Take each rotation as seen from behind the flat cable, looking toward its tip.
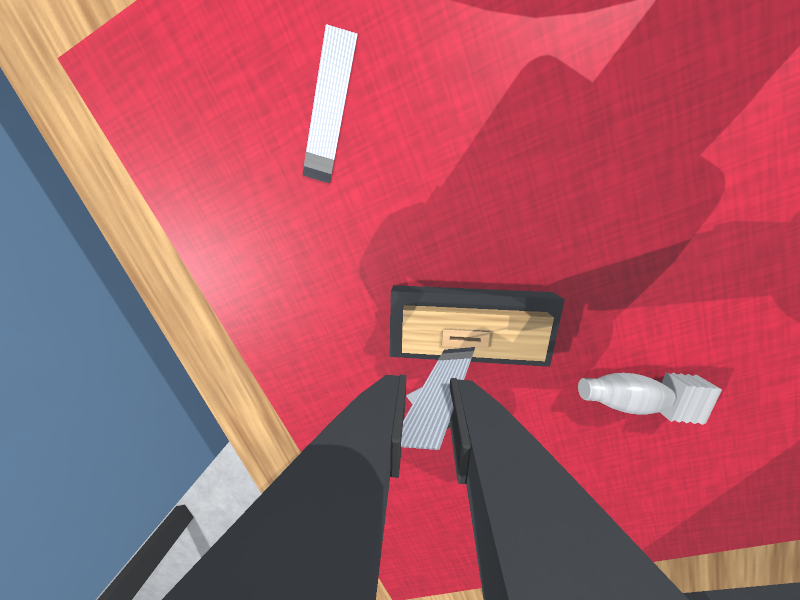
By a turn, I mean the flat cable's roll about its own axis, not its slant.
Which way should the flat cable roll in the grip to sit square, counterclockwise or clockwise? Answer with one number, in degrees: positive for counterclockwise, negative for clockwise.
-17.6

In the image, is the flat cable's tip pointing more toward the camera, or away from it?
Away

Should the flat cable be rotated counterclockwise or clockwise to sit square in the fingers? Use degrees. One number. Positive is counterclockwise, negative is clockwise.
-17.6
